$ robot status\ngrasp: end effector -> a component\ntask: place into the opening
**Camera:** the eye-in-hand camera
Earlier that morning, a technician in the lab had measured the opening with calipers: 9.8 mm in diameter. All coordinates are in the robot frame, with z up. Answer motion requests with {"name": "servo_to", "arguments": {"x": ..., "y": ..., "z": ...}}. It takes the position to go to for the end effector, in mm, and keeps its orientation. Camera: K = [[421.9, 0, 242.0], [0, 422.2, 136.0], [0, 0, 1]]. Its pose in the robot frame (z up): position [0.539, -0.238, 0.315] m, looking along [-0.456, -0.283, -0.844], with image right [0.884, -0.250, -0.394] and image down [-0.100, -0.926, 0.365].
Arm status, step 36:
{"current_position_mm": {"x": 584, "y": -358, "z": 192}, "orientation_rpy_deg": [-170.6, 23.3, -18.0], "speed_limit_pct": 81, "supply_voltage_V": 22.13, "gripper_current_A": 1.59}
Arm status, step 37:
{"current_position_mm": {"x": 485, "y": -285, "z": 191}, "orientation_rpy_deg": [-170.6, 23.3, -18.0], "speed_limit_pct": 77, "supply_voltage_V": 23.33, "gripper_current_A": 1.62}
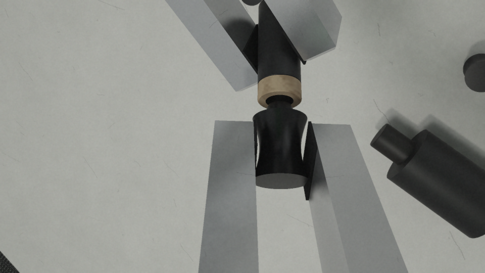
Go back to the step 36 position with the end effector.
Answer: {"name": "servo_to", "arguments": {"x": 584, "y": -358, "z": 192}}
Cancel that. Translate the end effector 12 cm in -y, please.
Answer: {"name": "servo_to", "arguments": {"x": 485, "y": -405, "z": 191}}
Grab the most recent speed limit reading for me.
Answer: 77%
